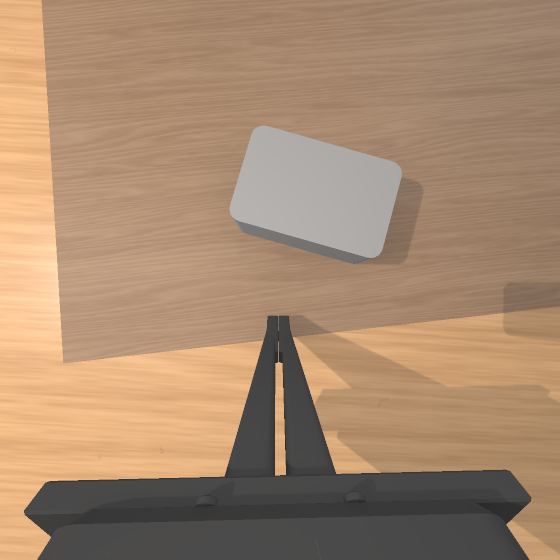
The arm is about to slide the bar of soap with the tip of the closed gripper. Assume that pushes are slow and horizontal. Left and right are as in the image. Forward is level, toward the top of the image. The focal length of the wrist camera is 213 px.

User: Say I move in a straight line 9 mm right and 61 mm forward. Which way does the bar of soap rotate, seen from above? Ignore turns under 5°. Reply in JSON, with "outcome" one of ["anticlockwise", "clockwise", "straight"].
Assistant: {"outcome": "clockwise"}

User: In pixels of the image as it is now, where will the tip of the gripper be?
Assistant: [291, 225]

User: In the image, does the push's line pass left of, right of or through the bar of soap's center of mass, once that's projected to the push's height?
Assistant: Left of it
